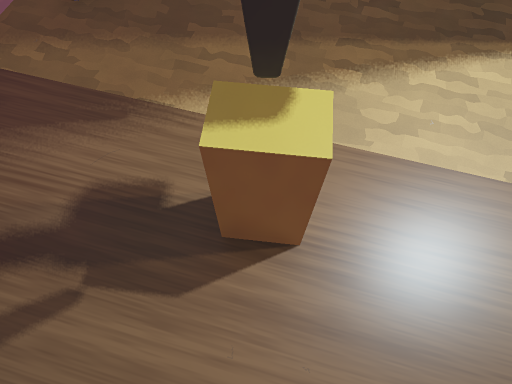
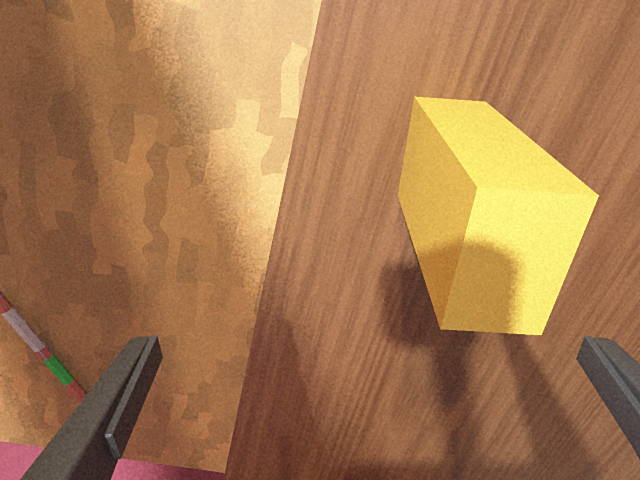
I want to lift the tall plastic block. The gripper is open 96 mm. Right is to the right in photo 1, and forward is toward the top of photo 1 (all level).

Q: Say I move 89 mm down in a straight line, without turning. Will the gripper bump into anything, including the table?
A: Yes
